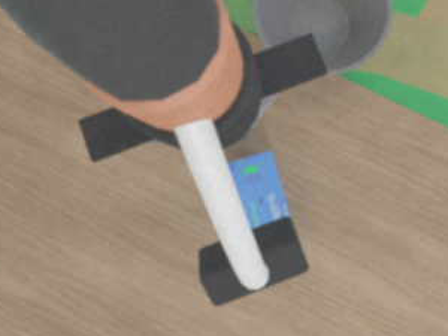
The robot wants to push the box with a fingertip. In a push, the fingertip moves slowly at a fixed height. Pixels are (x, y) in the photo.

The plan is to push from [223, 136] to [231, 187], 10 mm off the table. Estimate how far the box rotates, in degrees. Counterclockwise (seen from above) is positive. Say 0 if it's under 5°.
19
